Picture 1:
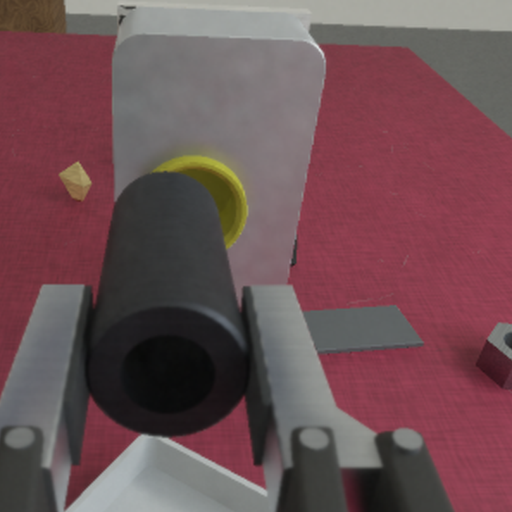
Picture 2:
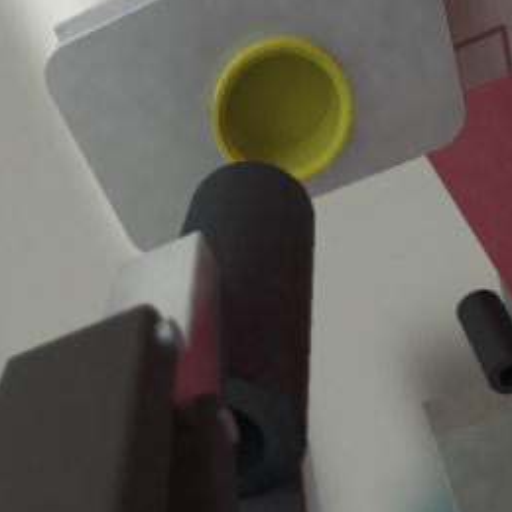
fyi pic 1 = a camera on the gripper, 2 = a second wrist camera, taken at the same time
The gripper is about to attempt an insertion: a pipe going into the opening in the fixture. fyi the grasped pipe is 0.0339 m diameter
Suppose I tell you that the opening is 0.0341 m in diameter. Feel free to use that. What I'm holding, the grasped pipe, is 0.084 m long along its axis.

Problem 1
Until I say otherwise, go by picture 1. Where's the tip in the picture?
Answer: (165, 224)

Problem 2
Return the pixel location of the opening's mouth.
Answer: (191, 214)

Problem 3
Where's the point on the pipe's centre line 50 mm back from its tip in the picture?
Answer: (166, 298)

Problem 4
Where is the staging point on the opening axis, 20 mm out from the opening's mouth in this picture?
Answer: (193, 241)

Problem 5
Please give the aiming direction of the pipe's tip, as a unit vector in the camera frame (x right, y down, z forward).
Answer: [-0.01, -0.52, 0.85]

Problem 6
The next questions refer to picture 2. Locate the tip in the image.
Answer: (251, 222)

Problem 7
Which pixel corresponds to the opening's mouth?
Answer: (283, 117)

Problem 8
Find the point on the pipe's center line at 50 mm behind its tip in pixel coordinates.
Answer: (231, 332)

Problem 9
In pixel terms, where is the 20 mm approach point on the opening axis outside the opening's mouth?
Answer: (288, 141)

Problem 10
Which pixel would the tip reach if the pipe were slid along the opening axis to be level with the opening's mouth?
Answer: (247, 169)

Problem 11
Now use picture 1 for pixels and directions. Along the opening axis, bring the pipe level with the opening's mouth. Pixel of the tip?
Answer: (165, 174)

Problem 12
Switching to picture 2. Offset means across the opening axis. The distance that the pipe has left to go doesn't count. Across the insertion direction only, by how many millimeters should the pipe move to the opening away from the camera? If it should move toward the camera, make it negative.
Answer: -14 mm

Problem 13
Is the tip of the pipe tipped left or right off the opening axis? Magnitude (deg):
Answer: Right, 7 degrees

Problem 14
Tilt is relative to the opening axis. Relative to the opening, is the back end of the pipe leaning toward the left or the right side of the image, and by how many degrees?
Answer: Toward the left side, 7 degrees

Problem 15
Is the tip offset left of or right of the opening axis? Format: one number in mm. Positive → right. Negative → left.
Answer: -13

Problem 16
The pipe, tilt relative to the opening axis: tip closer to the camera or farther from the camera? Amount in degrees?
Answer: Closer, 2 degrees

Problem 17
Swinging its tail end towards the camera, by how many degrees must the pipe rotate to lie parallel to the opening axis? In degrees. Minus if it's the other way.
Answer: 2

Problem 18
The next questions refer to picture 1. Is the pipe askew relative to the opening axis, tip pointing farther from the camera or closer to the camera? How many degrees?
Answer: Farther, 7 degrees
